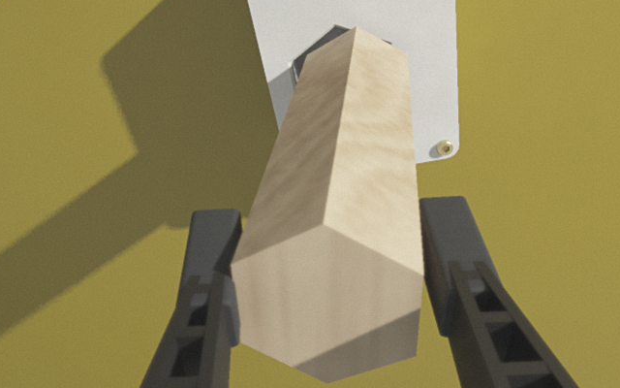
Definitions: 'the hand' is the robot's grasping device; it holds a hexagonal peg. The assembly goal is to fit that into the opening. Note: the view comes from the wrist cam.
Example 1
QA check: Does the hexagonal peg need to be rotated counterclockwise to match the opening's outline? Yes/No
Yes
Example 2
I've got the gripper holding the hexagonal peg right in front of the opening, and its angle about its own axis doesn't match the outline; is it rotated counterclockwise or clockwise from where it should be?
It's rotated 8° clockwise from where it should be.
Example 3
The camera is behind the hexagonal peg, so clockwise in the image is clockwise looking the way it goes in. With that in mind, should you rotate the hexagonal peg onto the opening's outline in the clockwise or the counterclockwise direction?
Rotate it in the counterclockwise direction.
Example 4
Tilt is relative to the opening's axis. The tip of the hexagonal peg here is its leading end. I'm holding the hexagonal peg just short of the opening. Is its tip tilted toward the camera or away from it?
Away from the camera.
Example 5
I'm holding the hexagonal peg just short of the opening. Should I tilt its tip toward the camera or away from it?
Toward the camera.
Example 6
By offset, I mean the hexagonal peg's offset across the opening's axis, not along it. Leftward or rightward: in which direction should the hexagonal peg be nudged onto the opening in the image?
Leftward
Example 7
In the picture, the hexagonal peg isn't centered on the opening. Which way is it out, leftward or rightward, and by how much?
Rightward, 4 mm
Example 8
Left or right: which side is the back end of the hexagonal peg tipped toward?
Left
